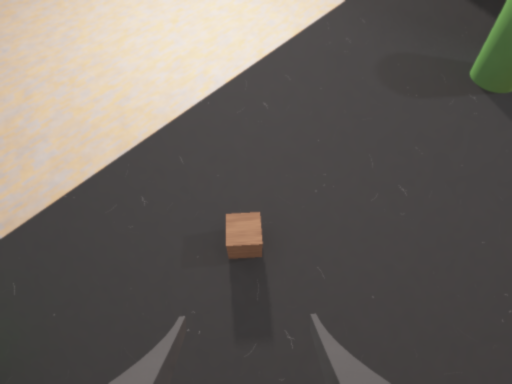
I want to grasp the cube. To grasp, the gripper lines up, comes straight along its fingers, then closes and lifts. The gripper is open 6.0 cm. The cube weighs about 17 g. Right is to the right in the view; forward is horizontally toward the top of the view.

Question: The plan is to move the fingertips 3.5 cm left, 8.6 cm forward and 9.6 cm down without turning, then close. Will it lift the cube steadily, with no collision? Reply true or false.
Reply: false
